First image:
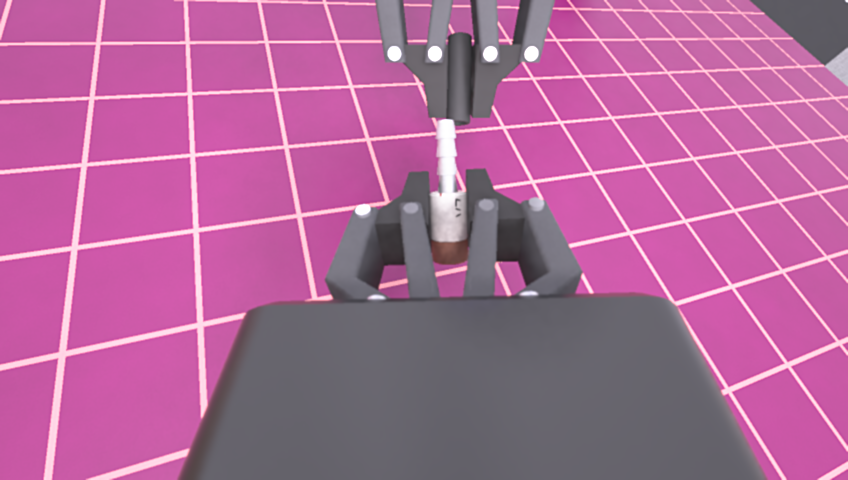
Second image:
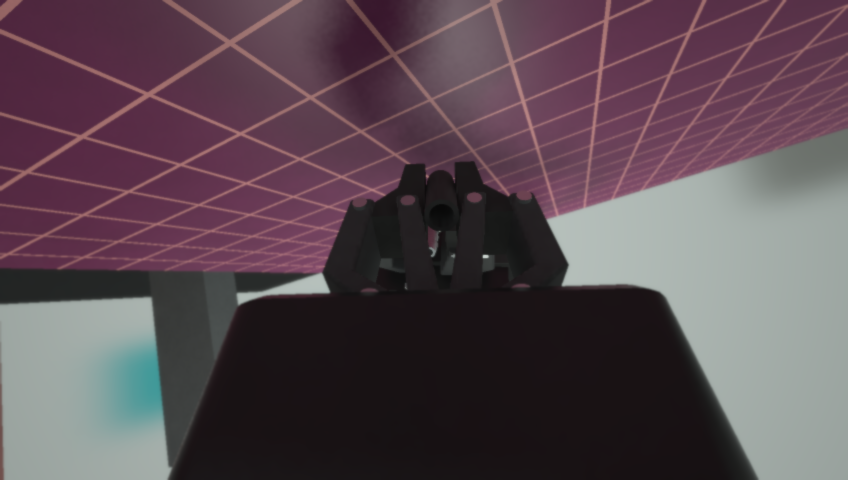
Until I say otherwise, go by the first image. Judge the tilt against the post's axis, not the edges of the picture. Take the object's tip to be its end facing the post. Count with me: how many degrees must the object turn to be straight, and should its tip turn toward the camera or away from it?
9 degrees, away from the camera.

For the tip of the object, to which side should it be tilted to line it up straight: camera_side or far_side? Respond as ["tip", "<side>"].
["tip", "far_side"]

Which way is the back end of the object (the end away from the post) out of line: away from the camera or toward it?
Away from the camera

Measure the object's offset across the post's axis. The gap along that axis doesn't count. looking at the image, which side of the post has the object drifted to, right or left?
right

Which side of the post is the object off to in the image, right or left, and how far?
Right, 5 mm

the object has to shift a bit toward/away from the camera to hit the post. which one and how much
toward, 34 mm

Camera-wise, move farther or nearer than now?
Nearer

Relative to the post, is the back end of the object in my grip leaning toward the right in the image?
Yes

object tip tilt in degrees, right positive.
-3
